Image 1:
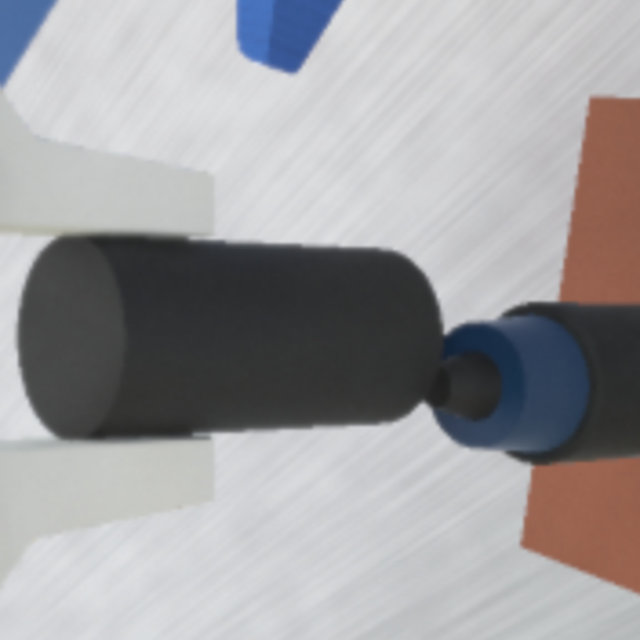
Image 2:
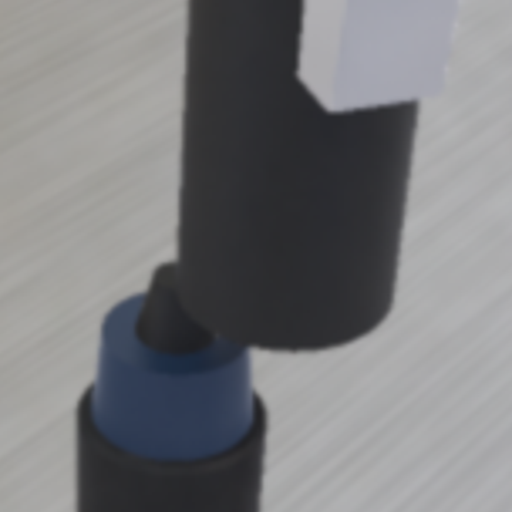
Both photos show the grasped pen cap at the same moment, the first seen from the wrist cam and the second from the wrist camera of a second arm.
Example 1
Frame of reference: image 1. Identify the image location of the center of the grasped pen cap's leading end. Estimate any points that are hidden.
[379, 336]

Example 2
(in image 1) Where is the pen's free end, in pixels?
[434, 386]

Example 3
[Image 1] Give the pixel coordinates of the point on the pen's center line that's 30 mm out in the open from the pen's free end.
[212, 394]

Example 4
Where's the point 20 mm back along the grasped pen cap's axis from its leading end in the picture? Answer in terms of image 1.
[239, 336]

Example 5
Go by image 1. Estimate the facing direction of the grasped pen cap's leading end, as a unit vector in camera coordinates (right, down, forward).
[0.83, 0.00, 0.55]

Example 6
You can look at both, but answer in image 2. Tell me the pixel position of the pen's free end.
[178, 274]

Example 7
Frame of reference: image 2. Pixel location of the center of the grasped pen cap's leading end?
[284, 290]

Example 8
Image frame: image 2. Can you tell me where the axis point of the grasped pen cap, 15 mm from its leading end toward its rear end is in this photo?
[296, 144]

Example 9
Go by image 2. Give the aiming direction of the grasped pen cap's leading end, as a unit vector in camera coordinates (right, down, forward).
[-0.02, 0.77, 0.63]

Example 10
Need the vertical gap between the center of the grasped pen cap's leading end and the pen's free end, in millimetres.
0.1

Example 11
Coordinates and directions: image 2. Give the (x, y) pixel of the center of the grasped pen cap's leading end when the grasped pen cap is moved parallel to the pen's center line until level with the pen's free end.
[283, 292]

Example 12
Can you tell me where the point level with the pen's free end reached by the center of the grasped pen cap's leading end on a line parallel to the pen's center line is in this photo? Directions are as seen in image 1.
[380, 336]

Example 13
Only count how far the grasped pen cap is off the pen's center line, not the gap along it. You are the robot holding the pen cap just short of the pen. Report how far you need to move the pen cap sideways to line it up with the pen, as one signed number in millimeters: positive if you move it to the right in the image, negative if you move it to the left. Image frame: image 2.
-9.6 mm

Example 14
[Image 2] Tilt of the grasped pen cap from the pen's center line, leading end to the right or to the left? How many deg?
0 deg

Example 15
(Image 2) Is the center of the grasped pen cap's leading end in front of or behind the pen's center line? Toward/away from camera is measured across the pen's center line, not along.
In front
